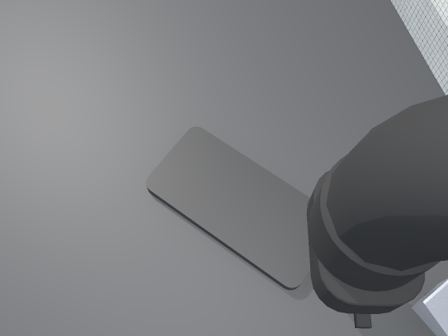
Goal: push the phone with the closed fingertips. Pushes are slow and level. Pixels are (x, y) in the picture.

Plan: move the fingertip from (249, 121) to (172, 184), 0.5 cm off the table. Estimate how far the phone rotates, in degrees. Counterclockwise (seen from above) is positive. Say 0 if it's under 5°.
38
